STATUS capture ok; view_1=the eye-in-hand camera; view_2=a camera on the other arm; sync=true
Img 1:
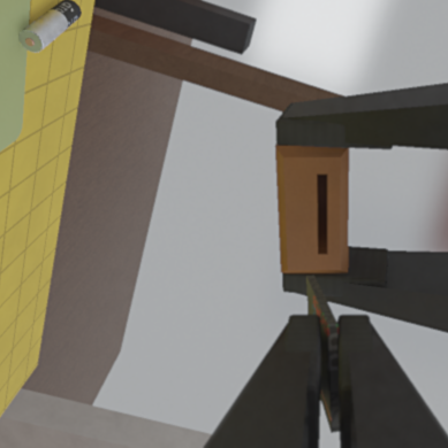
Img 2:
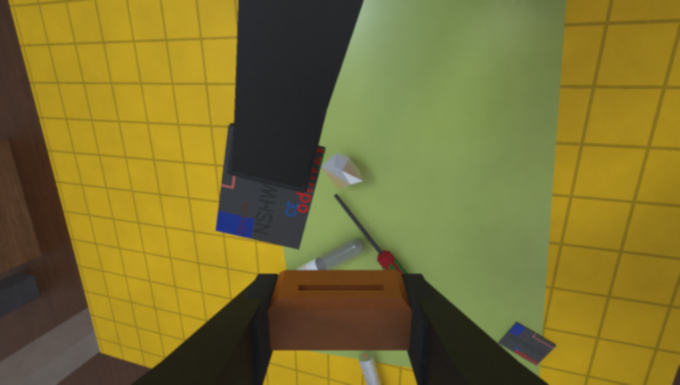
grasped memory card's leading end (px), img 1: (311, 318)
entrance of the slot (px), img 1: (322, 215)
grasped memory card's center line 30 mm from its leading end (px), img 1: (332, 374)
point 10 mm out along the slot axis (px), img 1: (322, 232)
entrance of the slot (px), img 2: (340, 287)
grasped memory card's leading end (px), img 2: (258, 238)
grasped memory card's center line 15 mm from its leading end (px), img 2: (267, 194)
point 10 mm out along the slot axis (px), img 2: (340, 256)
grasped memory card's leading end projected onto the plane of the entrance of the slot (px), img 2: (261, 282)
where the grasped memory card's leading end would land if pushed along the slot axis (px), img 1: (313, 287)
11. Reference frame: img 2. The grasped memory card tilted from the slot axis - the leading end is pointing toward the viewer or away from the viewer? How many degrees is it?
away, 12°
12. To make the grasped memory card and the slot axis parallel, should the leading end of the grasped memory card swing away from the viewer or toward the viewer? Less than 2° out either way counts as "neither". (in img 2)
toward
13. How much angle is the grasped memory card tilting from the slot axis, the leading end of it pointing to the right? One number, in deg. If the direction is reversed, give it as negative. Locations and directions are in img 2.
-13
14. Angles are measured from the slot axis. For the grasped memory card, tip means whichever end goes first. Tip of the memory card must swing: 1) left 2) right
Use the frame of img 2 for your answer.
2
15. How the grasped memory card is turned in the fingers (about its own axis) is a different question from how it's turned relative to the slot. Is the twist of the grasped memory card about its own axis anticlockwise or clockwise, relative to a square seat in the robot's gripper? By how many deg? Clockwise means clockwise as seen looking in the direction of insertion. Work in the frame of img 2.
anticlockwise, 1°
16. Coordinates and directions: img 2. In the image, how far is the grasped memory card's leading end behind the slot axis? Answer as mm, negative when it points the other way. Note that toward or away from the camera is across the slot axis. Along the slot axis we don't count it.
5.8
